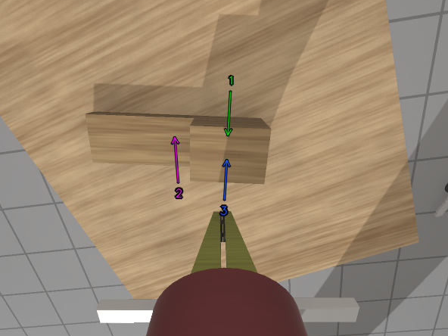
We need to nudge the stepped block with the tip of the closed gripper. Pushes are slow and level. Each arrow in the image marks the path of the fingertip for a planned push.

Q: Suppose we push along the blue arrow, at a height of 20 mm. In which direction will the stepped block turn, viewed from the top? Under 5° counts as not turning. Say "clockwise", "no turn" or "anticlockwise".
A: anticlockwise
